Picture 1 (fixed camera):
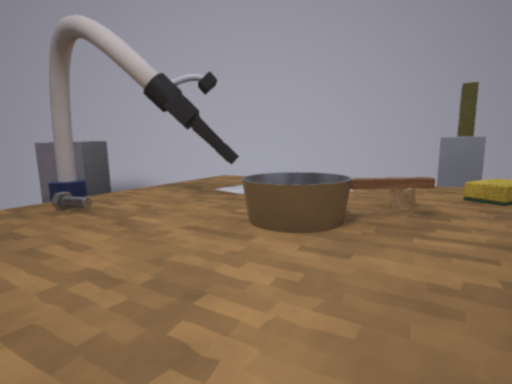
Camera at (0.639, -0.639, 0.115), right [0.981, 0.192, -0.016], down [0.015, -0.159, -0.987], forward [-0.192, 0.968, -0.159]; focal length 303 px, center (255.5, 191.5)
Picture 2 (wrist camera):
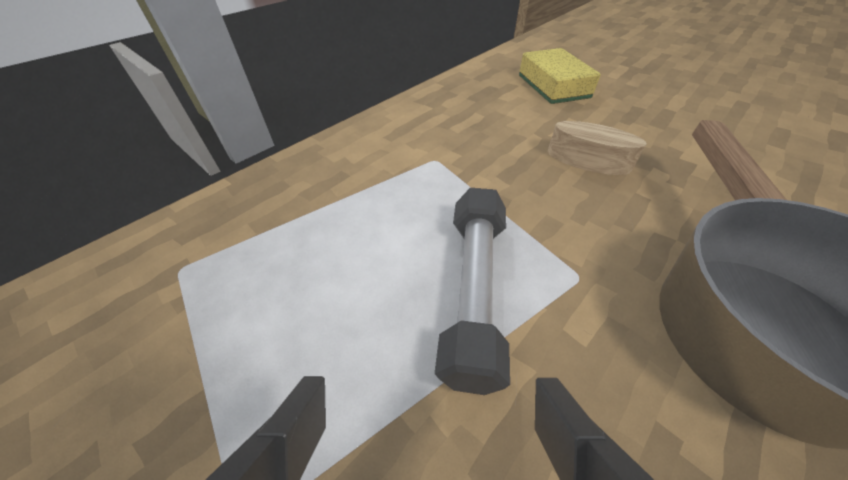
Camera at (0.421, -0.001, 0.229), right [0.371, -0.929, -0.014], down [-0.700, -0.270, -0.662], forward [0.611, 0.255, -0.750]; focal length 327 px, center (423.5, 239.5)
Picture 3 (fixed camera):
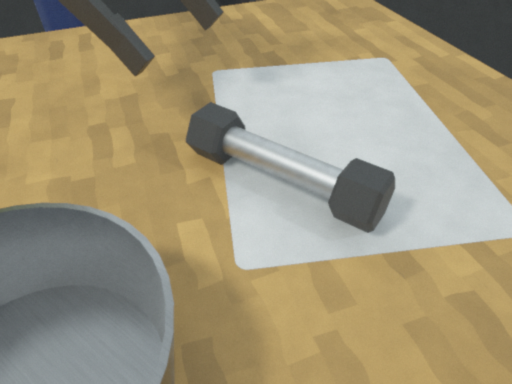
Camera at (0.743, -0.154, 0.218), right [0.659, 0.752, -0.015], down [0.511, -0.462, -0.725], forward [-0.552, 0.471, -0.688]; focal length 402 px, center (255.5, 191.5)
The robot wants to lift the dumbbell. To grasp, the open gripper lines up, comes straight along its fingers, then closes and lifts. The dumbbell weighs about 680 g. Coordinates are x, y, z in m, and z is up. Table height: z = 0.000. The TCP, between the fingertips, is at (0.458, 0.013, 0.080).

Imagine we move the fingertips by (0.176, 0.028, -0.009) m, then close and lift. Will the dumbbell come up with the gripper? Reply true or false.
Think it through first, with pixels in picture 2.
Open fingertips: (420, 169) and (531, 169)
Their height above the table: 0.071 m
Way in: clear.
Between the pads: nothing. They close 0.045 m to the side of it.
Answer: false

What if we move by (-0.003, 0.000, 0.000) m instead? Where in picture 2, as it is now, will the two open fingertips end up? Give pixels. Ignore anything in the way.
(322, 408) and (533, 410)

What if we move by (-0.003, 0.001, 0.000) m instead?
(320, 408) and (531, 410)
